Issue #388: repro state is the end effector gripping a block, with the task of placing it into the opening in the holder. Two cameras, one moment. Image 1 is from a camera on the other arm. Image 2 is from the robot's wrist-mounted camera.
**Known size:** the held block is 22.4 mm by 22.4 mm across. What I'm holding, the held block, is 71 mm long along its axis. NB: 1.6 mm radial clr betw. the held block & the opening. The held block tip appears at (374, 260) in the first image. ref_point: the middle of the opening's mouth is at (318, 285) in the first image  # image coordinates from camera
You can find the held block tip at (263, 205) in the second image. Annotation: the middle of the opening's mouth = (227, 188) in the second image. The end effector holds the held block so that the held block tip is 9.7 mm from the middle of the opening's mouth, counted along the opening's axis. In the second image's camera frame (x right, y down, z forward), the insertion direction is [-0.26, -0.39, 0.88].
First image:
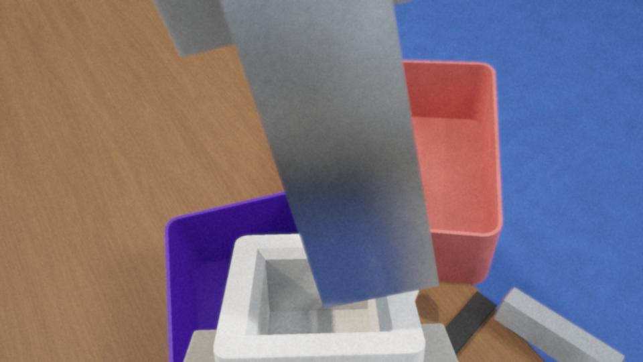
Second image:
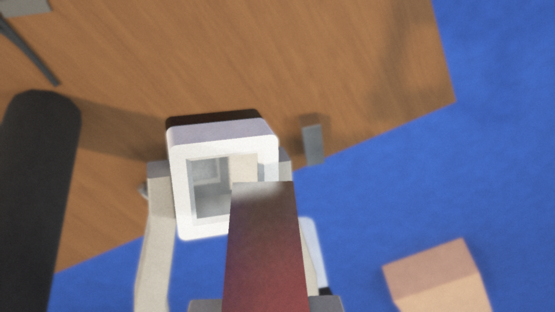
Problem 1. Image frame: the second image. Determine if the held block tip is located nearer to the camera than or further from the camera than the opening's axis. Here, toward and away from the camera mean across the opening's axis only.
Further

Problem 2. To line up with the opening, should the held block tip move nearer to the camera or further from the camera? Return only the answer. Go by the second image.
Nearer

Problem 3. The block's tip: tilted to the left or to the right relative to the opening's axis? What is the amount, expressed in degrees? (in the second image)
Right, 13.6°

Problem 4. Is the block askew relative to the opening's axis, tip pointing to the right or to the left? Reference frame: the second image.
Right

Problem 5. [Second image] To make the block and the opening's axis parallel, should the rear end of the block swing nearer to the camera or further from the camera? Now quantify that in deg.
Nearer, 1.0°

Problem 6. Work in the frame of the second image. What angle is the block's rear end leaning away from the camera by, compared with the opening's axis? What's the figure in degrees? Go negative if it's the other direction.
+1.0
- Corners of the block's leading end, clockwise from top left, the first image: (323, 238), (416, 218), (436, 286), (327, 307)
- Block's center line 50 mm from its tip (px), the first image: (318, 30)
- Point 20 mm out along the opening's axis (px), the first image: (316, 209)
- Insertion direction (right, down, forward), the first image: [0.01, 0.88, 0.47]
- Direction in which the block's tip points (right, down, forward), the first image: [0.23, 0.81, 0.54]
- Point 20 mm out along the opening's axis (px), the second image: (236, 214)
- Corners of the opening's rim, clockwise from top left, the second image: (191, 163), (258, 154), (260, 212), (197, 221)
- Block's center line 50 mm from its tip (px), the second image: (265, 306)
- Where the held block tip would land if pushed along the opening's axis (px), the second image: (257, 193)
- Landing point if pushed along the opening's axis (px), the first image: (373, 296)

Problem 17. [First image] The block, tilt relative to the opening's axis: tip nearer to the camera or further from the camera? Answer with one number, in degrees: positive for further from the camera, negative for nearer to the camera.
+5.8

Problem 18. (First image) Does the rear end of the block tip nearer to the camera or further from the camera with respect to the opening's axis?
Nearer

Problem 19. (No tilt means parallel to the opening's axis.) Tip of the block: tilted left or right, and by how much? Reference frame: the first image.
Right by 12.4°
